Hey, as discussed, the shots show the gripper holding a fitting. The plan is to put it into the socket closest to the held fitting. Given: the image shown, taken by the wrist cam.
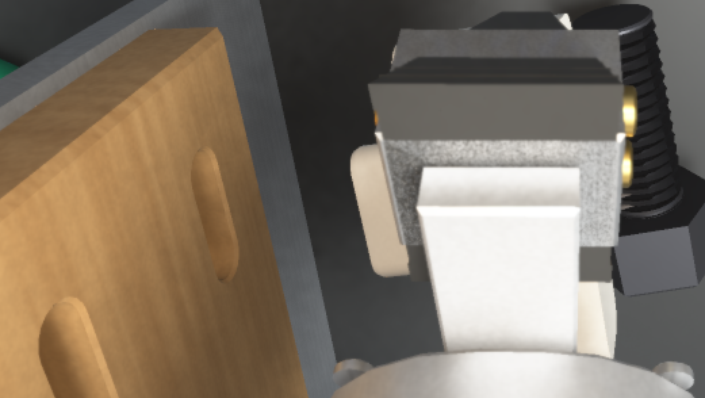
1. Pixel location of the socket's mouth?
(216, 216)
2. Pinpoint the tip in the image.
(368, 212)
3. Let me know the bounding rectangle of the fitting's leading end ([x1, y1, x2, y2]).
[350, 150, 385, 274]
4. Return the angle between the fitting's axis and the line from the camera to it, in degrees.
67.5
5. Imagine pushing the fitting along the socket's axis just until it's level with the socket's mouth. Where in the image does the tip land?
(211, 217)
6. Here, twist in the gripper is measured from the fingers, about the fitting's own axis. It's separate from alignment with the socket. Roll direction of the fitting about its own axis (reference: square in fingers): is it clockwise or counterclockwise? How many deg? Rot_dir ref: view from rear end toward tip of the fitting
30.1° clockwise
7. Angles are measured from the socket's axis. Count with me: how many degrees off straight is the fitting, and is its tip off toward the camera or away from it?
6.5 degrees, away from the camera.
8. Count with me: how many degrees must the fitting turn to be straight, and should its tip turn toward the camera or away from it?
6.5 degrees, toward the camera.
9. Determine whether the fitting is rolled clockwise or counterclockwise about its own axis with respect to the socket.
Clockwise
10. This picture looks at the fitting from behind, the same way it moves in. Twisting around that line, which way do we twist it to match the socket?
Counterclockwise.
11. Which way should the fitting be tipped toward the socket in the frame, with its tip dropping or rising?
rising
